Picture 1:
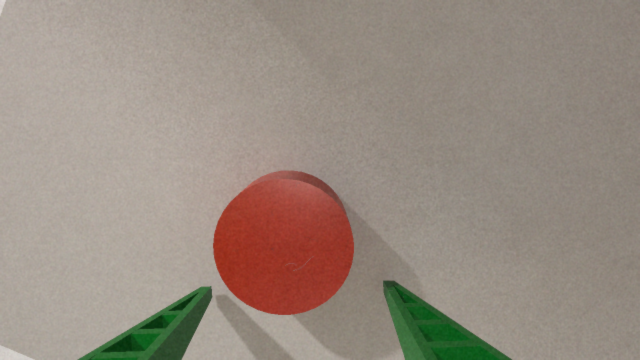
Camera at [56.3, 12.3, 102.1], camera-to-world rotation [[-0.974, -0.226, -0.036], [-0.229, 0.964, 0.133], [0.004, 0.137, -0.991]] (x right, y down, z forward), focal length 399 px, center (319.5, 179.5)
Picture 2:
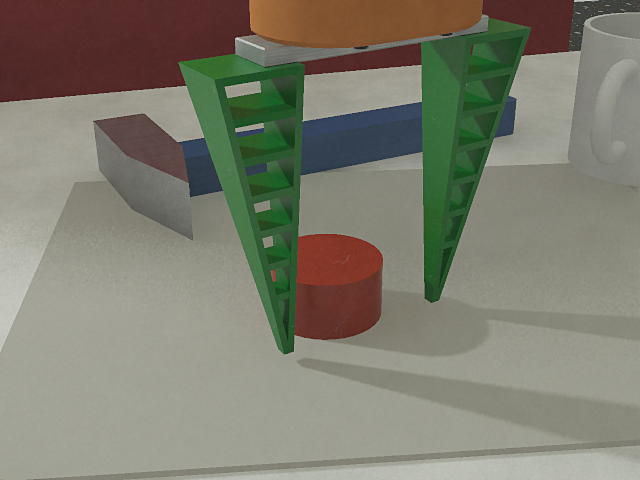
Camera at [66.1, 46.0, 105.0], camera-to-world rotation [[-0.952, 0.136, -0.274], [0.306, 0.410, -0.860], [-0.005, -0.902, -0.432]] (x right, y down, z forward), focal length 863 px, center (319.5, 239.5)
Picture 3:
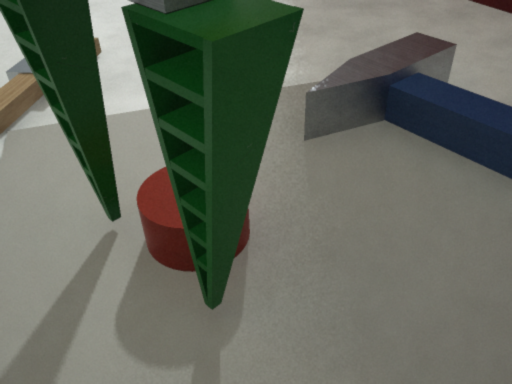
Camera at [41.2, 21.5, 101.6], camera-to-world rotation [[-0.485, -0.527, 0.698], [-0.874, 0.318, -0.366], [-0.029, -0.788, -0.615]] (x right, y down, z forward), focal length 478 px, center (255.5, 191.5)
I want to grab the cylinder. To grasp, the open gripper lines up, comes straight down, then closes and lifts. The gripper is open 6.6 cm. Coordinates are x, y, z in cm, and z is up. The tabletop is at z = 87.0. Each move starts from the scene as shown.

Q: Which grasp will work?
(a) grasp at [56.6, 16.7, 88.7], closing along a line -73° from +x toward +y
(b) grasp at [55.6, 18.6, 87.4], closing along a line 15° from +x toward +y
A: (a)
